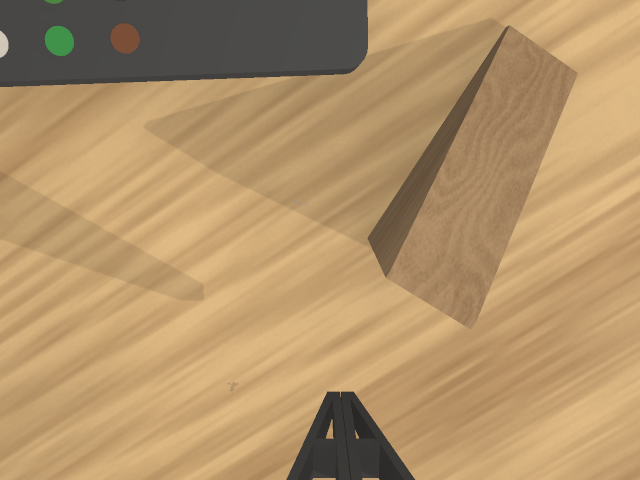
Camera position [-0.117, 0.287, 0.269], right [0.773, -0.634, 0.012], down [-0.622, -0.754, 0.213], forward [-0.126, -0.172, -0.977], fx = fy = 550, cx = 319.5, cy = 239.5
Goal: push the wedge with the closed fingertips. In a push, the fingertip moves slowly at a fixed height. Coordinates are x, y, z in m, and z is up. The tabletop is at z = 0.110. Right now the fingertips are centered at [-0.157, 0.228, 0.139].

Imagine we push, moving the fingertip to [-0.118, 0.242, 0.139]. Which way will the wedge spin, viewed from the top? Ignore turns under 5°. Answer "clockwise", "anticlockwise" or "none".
none
